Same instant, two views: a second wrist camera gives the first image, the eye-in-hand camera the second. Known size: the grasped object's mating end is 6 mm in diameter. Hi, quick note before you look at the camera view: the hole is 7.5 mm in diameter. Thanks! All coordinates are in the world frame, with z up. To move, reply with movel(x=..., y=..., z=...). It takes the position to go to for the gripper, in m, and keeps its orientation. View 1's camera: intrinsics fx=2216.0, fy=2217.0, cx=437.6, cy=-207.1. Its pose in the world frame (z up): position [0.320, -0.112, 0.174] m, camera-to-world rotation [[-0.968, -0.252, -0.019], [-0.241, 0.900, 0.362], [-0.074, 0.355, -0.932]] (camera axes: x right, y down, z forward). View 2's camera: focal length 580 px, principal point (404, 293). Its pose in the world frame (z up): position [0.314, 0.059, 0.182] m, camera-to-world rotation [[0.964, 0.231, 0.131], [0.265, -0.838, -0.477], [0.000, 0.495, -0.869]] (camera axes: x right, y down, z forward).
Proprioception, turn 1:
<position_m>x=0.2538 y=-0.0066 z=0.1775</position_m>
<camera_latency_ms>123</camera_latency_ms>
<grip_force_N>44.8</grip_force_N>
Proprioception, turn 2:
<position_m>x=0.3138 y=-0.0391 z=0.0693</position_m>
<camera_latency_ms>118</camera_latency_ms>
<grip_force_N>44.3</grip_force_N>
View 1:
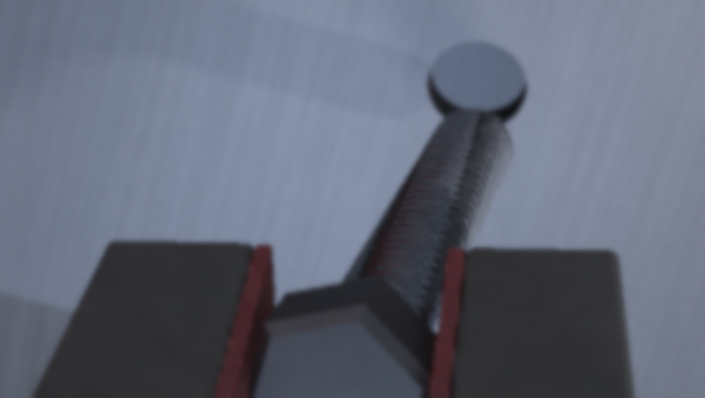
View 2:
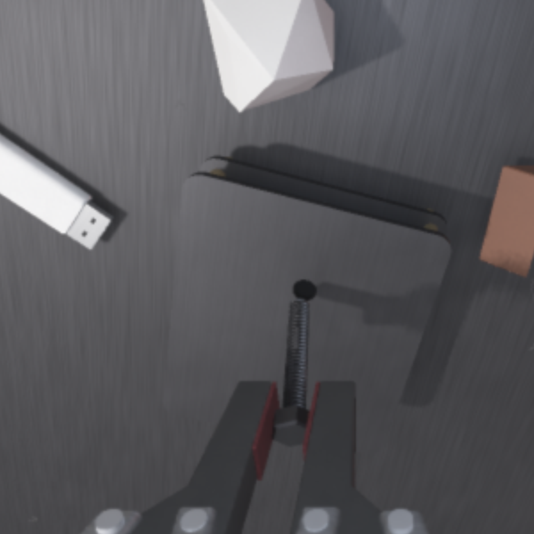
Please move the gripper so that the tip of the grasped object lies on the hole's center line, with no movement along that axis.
movel(x=0.3140, y=-0.0391, z=0.0693)
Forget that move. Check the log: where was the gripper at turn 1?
x=0.2538 y=-0.0066 z=0.1775
